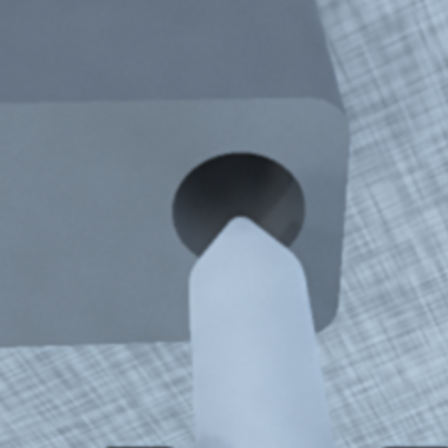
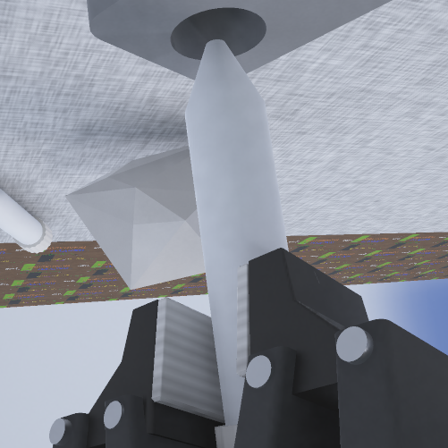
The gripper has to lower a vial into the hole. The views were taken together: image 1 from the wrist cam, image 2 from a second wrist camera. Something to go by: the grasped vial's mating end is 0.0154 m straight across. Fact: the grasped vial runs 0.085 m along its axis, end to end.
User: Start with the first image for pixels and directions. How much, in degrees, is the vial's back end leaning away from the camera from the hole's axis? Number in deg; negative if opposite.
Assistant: 0
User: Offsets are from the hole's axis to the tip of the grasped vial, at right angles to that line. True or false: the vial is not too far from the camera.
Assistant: False
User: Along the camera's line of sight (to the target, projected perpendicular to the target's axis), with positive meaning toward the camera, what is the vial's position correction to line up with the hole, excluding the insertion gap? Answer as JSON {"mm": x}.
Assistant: {"mm": 1.3}
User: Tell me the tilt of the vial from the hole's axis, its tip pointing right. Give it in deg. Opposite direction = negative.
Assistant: 0
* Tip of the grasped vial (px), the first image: [240, 229]
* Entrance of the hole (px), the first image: [239, 212]
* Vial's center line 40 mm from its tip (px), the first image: [261, 419]
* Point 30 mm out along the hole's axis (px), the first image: [252, 343]
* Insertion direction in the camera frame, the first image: [-0.08, -0.67, 0.74]
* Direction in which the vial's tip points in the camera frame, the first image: [-0.09, -0.67, 0.74]
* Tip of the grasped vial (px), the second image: [215, 44]
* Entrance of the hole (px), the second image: [218, 35]
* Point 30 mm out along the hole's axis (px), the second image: [240, 179]
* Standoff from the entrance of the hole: 2.4 mm
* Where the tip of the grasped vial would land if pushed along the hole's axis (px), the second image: [214, 33]
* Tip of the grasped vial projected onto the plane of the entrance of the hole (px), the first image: [239, 220]
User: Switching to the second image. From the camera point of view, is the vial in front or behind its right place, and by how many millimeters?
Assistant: In front, 1.0 mm
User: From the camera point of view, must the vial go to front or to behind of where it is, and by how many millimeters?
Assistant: To behind, 1.0 mm
